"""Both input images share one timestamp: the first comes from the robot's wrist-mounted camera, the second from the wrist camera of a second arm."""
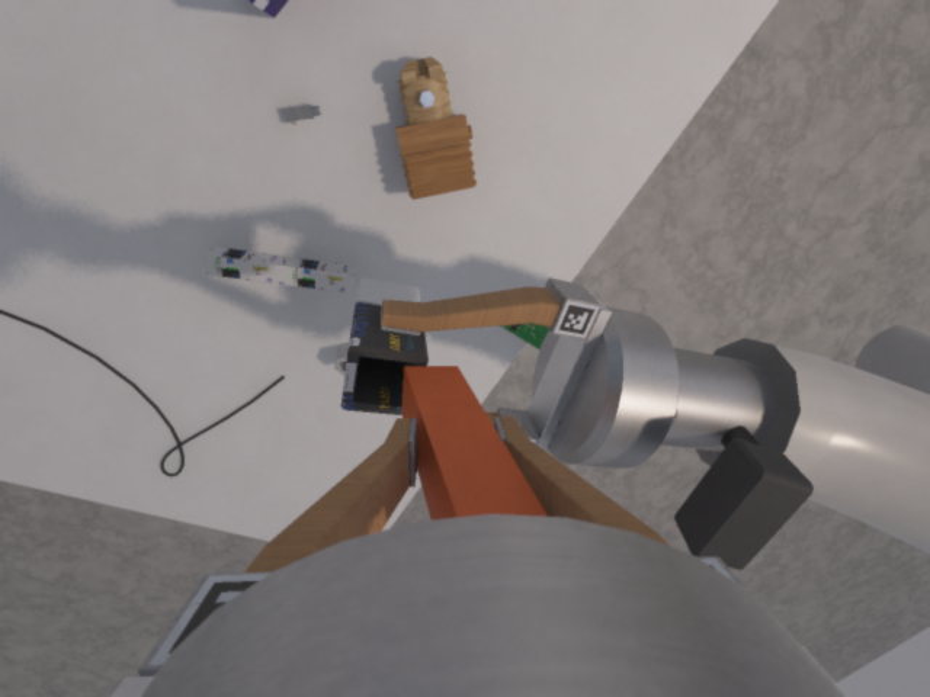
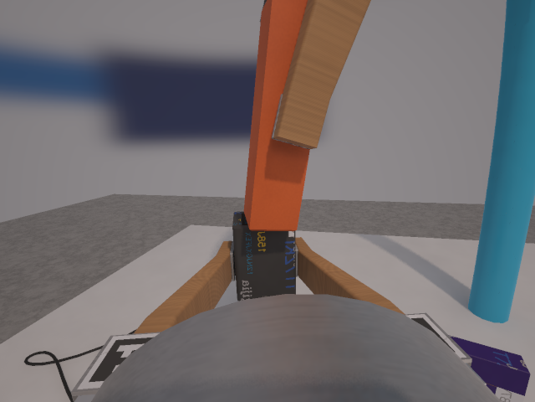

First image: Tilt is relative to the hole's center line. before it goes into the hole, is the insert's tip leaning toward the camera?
no

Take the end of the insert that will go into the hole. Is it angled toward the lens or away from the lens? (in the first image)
Away from the lens

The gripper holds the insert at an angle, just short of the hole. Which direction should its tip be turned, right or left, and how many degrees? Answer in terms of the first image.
Right, 7 degrees

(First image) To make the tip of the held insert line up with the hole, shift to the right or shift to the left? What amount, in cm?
1.71 cm left

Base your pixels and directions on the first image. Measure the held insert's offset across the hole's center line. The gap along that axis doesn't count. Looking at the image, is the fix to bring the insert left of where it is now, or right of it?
The fix is to bring it left.

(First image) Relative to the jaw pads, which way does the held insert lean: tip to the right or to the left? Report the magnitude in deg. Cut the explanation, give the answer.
13° left

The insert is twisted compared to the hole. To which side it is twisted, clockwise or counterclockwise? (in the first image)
Counterclockwise

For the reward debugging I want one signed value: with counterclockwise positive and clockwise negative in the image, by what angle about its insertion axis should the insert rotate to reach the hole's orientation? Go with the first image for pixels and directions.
-6°

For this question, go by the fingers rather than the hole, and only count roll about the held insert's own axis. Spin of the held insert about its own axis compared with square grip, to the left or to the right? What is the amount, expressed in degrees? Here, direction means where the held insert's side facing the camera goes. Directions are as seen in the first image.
6° right

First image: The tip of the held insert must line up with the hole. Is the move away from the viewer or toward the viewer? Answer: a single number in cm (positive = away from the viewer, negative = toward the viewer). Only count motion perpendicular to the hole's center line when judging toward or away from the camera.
-0.21

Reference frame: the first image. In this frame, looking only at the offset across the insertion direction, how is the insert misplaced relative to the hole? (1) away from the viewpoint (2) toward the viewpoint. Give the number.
1

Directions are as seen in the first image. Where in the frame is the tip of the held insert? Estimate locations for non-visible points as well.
(428, 388)

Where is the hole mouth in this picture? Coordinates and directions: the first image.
(384, 383)

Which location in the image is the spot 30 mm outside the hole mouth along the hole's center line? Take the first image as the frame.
(383, 434)

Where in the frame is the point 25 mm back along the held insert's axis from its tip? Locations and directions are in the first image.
(443, 423)

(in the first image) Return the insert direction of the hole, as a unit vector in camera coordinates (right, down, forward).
[-0.15, -0.51, 0.85]

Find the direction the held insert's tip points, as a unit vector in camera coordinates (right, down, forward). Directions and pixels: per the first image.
[-0.27, -0.40, 0.88]

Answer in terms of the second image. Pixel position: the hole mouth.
(262, 217)

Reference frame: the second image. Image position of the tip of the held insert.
(268, 222)

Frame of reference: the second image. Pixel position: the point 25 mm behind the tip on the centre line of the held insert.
(274, 168)

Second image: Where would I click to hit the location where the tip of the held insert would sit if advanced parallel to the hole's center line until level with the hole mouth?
(268, 228)

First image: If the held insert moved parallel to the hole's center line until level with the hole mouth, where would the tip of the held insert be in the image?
(428, 384)

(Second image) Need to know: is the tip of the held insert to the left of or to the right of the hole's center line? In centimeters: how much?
0.30 cm right

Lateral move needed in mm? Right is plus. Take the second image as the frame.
-3.0 mm

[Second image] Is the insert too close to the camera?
Yes.

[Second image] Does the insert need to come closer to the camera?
No.
